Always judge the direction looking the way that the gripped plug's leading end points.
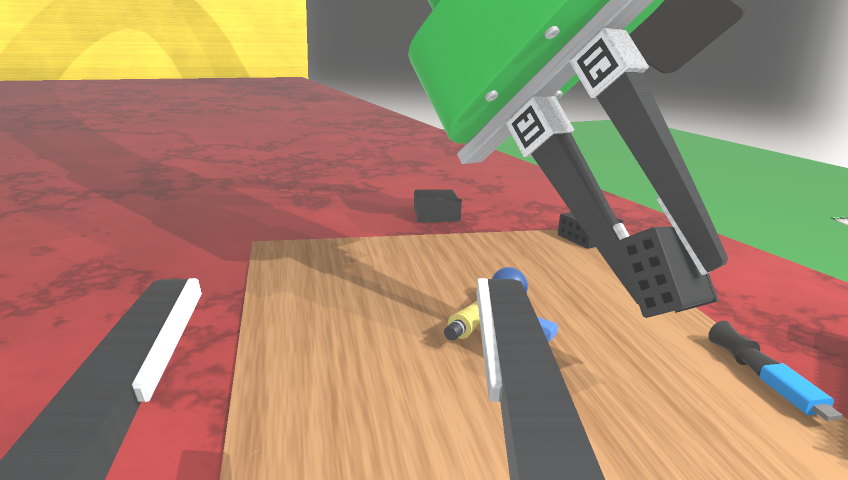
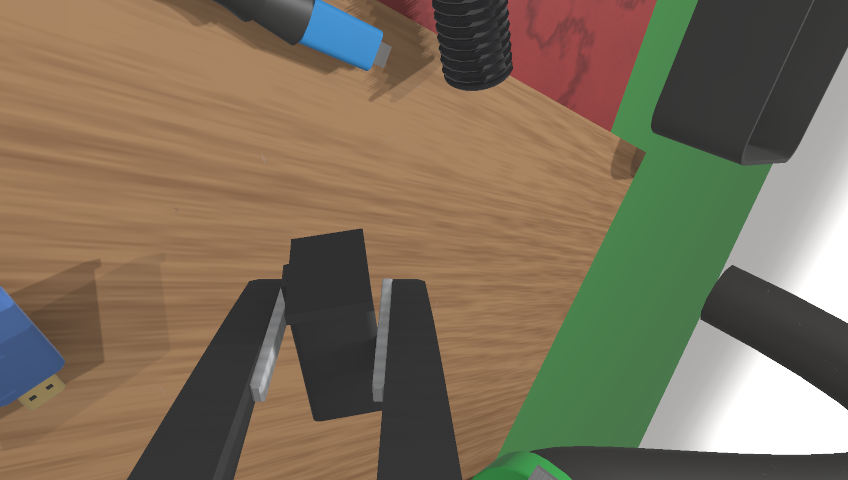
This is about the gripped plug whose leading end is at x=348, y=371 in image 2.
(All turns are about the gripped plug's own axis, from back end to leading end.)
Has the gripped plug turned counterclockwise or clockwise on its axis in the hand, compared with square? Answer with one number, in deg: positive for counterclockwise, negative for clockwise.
9
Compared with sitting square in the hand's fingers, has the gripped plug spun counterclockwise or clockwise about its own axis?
Counterclockwise
